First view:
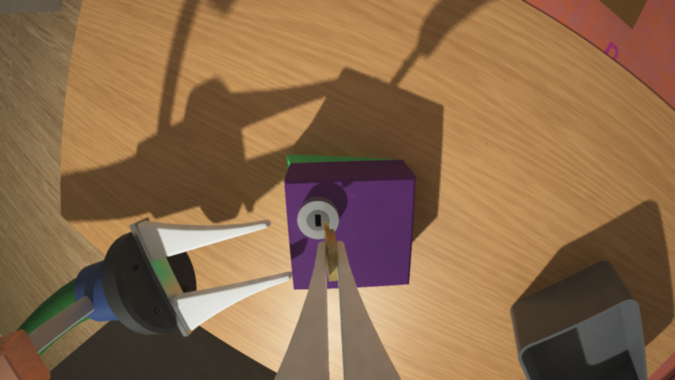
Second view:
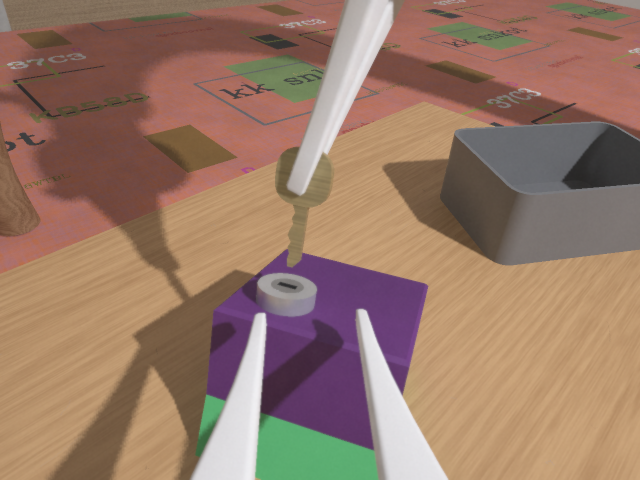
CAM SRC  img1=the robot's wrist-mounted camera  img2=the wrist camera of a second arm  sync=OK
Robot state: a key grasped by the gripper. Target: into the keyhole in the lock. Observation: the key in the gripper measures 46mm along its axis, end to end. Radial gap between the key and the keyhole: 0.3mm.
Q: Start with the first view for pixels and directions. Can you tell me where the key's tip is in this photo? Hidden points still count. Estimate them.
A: (325, 223)

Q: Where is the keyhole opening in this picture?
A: (318, 220)

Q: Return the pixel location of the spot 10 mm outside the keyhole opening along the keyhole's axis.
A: (317, 228)

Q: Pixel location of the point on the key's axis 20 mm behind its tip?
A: (328, 239)

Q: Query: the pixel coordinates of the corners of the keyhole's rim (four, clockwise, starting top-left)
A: (314, 214), (320, 214), (321, 226), (315, 226)

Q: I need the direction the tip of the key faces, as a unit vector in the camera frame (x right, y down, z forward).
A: [-0.11, -0.31, 0.94]

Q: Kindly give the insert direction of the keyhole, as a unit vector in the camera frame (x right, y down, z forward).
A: [-0.04, -0.32, 0.95]

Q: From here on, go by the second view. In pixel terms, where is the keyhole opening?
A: (287, 285)

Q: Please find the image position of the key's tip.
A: (290, 265)

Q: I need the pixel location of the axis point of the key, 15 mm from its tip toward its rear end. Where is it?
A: (296, 229)

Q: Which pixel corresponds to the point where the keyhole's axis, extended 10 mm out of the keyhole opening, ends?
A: (290, 262)

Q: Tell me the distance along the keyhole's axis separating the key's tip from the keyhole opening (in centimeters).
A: 0.66 cm

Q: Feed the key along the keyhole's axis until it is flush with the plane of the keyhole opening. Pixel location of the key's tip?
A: (288, 281)

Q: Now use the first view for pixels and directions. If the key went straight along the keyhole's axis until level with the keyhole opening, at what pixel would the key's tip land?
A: (325, 218)

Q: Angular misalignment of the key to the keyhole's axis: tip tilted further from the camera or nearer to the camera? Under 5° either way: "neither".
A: neither

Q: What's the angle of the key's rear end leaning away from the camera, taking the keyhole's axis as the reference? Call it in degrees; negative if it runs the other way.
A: -0.7

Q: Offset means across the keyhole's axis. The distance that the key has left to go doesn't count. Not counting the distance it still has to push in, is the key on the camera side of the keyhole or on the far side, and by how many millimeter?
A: On the camera side, 1.3 mm.

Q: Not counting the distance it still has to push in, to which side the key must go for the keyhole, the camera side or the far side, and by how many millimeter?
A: To the far side, 1.3 mm.

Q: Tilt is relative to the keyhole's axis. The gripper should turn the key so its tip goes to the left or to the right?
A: So the tip goes to the right.

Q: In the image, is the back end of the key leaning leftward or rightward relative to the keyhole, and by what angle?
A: Rightward, 3.9°
